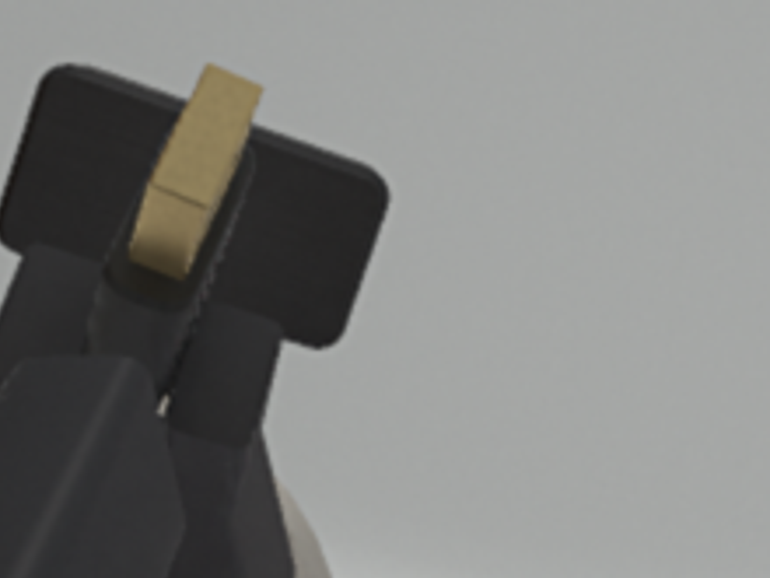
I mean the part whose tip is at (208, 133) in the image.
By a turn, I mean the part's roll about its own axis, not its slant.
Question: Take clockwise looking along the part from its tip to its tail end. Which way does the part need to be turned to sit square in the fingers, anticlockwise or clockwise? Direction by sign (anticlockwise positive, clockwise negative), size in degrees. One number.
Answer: +4
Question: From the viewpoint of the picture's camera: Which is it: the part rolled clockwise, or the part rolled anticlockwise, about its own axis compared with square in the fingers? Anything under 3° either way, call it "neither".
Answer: Clockwise
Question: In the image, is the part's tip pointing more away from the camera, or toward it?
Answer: Toward
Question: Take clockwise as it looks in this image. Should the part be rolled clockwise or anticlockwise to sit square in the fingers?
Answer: Anticlockwise
